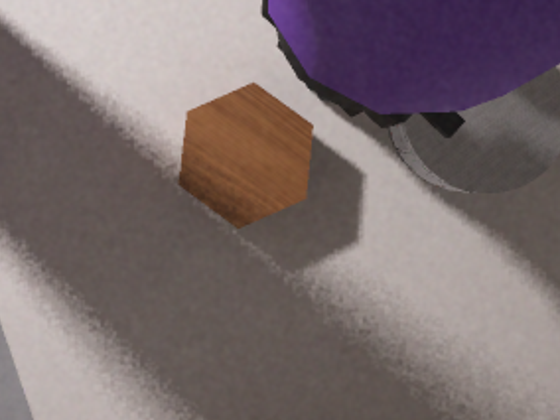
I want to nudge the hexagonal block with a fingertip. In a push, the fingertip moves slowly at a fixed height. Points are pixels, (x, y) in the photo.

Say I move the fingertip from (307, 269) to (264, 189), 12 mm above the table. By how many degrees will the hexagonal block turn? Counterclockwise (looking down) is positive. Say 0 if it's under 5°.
0

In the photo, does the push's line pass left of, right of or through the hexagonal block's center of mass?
Through it
